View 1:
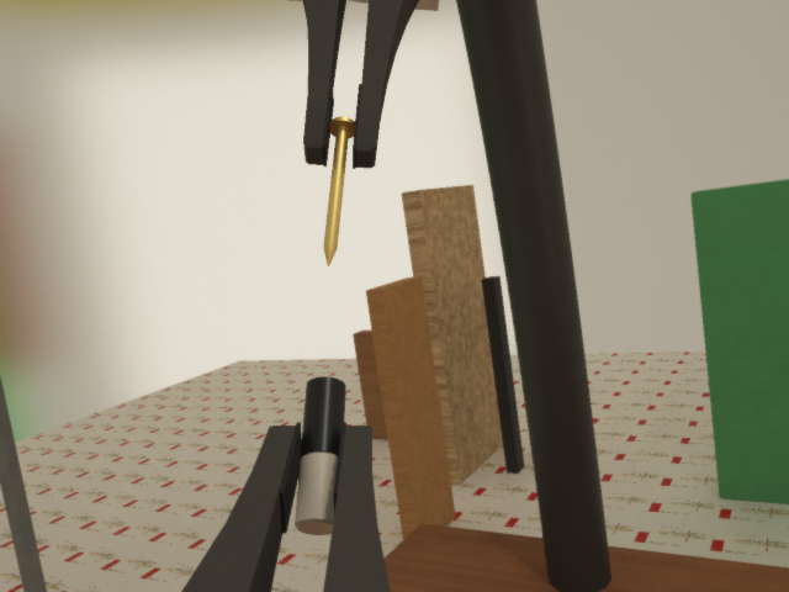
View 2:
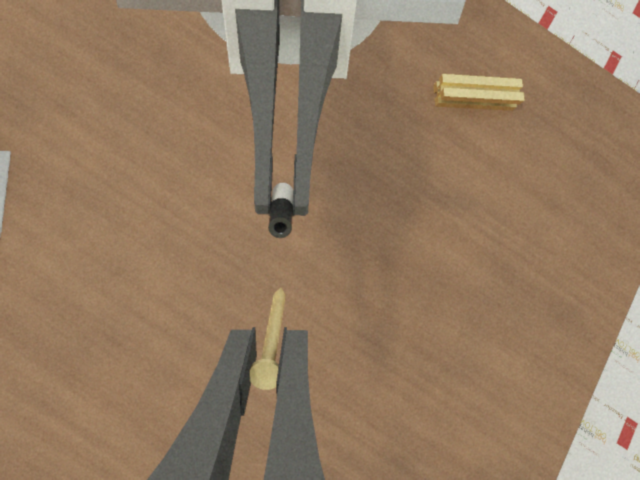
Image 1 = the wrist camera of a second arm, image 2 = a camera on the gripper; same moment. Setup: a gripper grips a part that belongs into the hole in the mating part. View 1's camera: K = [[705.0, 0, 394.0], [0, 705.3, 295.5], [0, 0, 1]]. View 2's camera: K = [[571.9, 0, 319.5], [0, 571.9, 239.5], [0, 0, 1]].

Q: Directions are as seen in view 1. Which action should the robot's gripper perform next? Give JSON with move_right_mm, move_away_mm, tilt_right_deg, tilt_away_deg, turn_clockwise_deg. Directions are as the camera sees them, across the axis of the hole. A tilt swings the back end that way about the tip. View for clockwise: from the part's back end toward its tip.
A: {"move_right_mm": 1.1, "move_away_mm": -1.8, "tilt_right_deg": -2, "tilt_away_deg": 8, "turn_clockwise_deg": 0}
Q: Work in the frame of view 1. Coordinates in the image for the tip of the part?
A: [328, 265]
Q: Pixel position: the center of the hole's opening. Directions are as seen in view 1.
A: [326, 386]
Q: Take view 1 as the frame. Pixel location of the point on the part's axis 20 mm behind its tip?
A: [337, 183]
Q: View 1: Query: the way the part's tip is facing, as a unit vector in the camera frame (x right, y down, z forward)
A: [-0.05, 0.88, -0.48]
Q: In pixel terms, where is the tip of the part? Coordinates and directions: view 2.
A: [280, 288]
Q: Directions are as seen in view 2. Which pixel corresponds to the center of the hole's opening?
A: [280, 228]
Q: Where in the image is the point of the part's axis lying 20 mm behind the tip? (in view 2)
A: [273, 331]
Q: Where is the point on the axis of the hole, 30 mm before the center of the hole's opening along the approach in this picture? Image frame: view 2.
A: [275, 288]
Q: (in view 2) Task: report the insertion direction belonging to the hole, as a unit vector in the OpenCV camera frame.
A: [-0.02, -0.49, 0.87]
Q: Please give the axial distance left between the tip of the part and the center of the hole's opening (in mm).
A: 27
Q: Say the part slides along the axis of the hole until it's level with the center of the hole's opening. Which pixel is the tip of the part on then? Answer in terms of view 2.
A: [284, 233]
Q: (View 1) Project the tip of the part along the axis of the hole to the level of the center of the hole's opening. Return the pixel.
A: [319, 391]
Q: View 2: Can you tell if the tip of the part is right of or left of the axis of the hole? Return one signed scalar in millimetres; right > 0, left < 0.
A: +1
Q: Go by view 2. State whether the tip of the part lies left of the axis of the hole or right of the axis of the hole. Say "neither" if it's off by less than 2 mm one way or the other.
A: neither
